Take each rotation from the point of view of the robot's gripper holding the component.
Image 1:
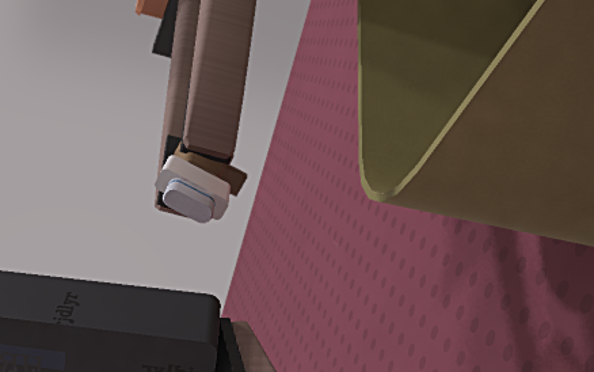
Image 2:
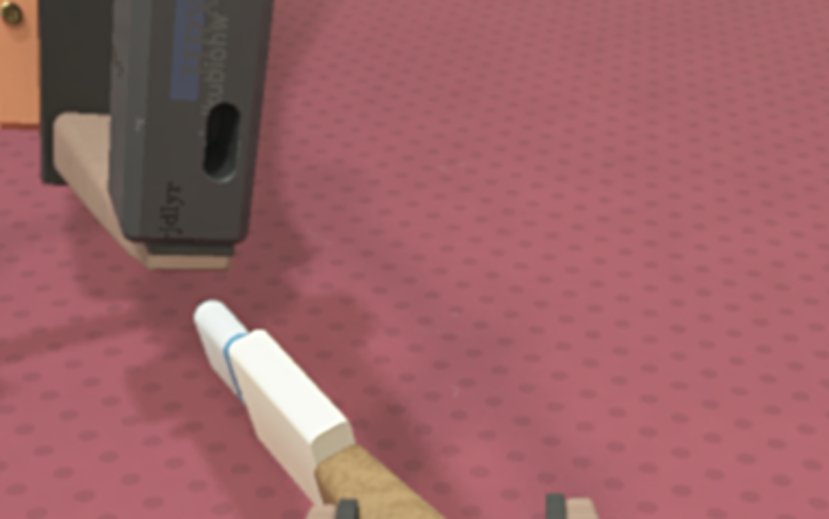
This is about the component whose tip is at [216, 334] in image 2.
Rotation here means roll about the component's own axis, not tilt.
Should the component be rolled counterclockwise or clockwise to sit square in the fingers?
clockwise
